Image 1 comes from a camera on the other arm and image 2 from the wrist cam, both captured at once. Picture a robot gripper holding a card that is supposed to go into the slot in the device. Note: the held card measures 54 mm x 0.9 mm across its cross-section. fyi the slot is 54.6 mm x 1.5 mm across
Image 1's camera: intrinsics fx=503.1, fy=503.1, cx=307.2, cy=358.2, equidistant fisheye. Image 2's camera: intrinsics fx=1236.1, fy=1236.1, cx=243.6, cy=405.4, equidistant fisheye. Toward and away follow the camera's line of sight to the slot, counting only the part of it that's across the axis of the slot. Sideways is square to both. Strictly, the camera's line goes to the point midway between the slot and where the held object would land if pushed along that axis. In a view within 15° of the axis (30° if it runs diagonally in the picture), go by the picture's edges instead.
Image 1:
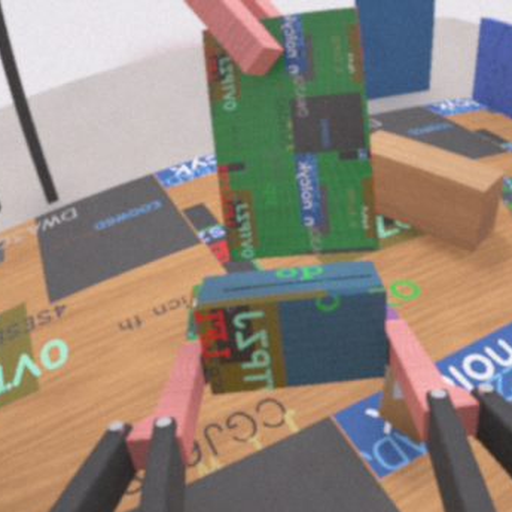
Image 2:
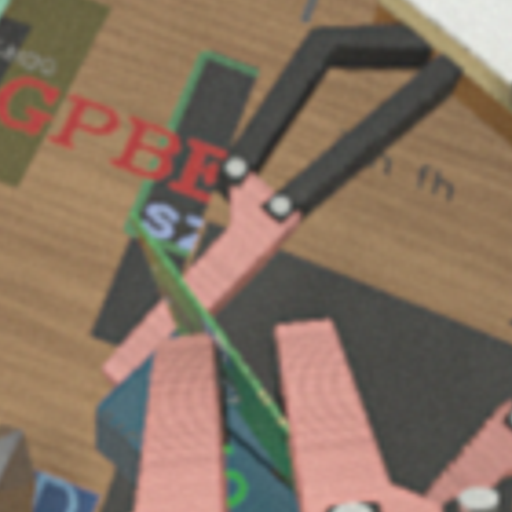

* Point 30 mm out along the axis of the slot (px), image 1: (289, 203)
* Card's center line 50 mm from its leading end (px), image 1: (287, 113)
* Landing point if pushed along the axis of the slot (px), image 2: (241, 435)
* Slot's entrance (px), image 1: (297, 282)
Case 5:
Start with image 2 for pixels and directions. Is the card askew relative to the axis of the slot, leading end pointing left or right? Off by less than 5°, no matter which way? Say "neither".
neither
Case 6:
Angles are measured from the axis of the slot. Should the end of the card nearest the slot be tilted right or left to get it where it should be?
left
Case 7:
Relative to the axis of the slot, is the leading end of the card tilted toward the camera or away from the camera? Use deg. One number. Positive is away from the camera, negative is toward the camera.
11.3
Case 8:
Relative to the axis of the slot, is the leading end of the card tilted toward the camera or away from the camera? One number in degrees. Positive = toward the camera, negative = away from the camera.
-11.3
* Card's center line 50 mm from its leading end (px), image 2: (241, 390)
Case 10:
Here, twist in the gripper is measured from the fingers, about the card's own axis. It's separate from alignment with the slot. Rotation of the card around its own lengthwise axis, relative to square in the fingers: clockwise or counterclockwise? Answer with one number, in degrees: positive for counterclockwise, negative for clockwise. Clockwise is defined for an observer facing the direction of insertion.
29.1
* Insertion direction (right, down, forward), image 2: [-0.11, 0.28, 0.95]
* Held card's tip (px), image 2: (246, 422)
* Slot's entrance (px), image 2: (246, 446)
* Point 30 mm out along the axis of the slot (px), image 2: (263, 409)
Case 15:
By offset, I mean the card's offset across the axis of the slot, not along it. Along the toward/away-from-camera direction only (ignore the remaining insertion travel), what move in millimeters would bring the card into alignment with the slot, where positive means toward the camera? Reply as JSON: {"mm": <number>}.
{"mm": 2.0}
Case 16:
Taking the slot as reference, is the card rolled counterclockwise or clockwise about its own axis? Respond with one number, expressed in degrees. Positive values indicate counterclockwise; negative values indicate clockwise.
-12.0
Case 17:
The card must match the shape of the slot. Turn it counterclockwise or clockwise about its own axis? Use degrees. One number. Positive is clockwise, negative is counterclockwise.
-12.0
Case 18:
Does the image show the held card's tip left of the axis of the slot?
Yes
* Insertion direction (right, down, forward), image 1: [0.07, 0.83, 0.55]
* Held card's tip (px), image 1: (302, 255)
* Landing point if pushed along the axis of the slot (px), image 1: (304, 283)
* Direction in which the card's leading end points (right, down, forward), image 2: [0.02, 0.12, 0.99]
